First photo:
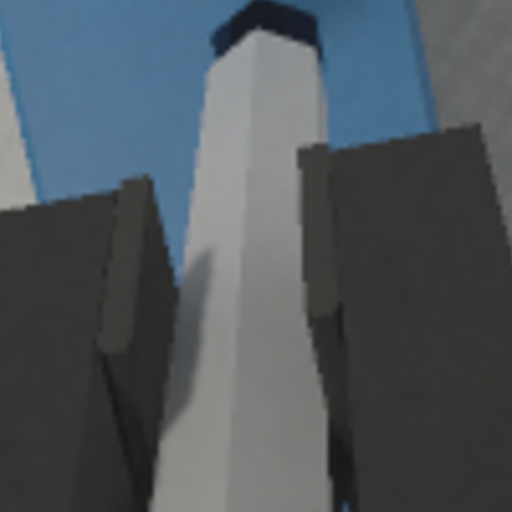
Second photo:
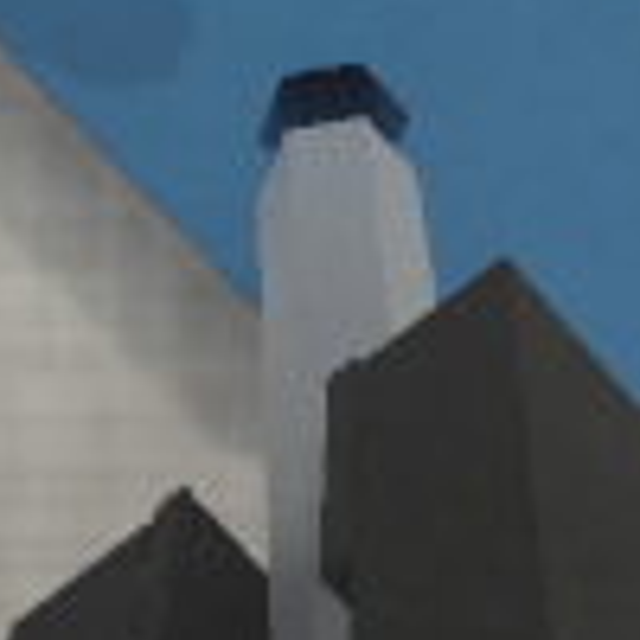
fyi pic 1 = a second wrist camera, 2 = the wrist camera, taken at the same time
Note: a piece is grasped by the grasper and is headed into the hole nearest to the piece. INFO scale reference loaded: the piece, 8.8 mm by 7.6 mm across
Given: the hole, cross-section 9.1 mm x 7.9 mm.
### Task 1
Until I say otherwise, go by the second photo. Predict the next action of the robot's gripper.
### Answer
It's lined up and straight, so slide it straight in.
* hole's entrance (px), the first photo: x=269, y=54
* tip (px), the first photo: x=268, y=87
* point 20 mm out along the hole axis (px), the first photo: x=265, y=155
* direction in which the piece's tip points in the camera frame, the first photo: [0.02, -0.19, 0.98]
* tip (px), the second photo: x=336, y=185
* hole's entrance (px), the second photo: x=332, y=130
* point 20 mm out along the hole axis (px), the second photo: x=347, y=297
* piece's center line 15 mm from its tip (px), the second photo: x=349, y=319
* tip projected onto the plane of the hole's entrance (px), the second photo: x=331, y=130
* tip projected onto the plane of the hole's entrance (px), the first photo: x=269, y=54
